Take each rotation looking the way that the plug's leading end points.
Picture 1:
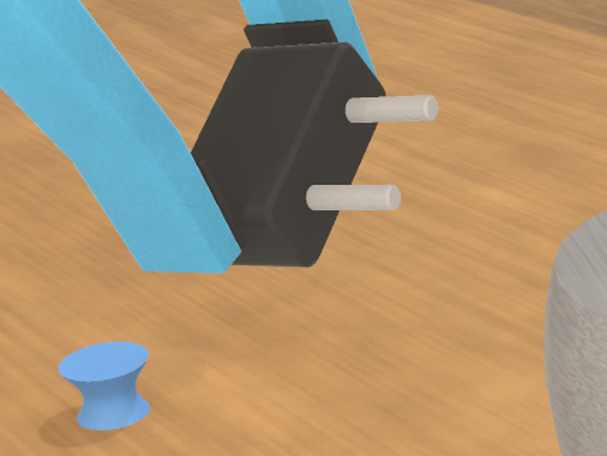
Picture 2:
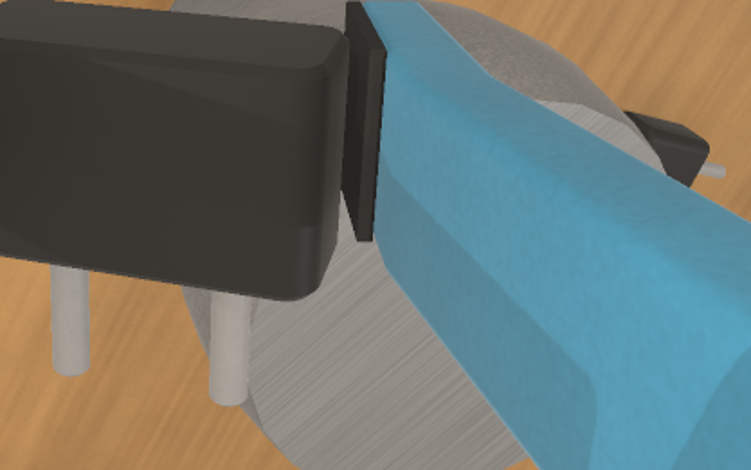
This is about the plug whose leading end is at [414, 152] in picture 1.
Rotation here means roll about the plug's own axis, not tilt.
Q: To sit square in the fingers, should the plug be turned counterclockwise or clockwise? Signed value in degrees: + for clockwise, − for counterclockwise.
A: -17
